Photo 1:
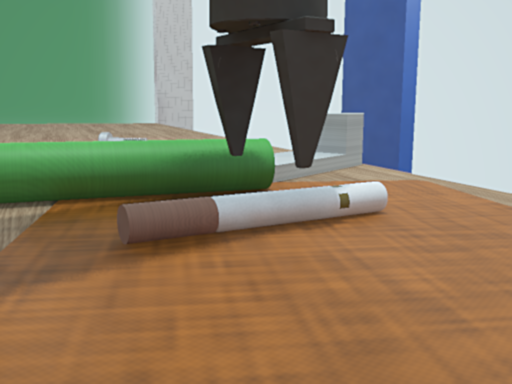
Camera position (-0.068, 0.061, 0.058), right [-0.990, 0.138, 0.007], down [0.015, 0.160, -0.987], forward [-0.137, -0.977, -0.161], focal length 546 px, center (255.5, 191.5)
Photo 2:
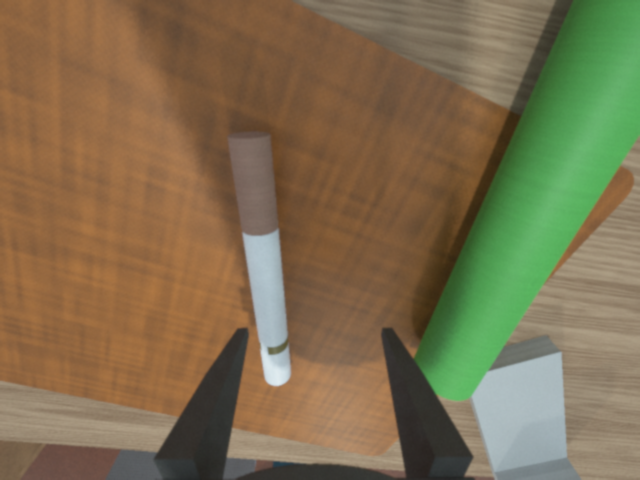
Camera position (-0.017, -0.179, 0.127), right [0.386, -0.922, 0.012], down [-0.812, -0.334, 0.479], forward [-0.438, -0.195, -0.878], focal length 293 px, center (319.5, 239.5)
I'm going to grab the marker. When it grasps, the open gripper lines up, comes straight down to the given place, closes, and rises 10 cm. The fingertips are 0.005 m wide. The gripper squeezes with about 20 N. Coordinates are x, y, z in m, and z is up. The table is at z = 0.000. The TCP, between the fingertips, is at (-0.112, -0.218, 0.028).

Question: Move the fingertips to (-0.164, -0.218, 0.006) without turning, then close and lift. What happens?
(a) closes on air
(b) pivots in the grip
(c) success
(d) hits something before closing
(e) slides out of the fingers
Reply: c
